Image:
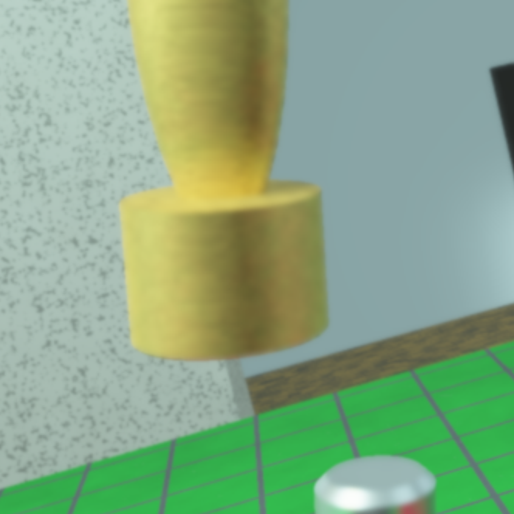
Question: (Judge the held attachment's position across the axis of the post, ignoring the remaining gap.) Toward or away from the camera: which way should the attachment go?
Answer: Toward the camera

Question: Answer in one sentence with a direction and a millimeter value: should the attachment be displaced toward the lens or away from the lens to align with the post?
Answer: It should be displaced 10.5 mm toward the lens.

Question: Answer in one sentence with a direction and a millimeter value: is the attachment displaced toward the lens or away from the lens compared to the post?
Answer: It is displaced 10.5 mm away from the lens.

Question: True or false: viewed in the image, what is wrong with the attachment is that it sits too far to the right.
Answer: False

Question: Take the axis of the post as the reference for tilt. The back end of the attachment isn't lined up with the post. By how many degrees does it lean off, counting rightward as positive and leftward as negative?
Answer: -1.6°

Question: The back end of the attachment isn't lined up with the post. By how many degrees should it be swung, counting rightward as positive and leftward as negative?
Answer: +1.6°

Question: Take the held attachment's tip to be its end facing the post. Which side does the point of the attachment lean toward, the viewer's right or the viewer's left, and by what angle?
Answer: The viewer's right, 1.6°
